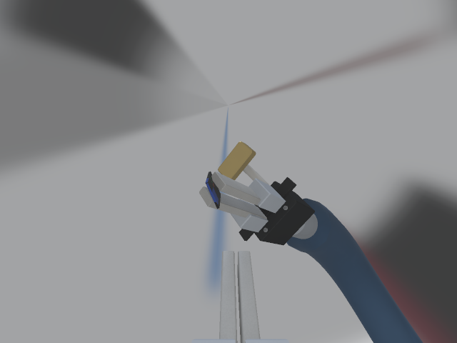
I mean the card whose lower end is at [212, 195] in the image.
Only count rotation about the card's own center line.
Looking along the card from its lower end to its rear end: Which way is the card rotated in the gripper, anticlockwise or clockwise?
Clockwise
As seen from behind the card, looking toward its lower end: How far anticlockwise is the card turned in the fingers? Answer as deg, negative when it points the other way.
30
